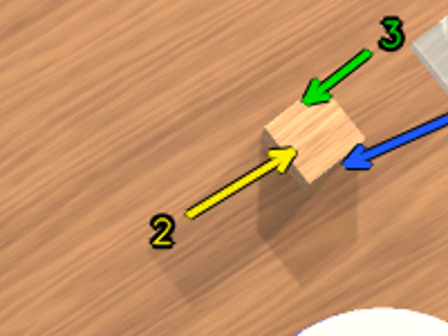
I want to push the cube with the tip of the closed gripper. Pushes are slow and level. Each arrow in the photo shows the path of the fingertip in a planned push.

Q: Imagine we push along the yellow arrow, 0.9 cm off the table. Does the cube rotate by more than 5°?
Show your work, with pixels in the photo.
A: The push goes from [189, 214] to [291, 152].
In the photo, it goes mostly right.
The center of mass is at [312, 137].
The push's line passes through the center of mass.
Pushing right, through the center of mass, slides it with almost no turn.
Answer: No
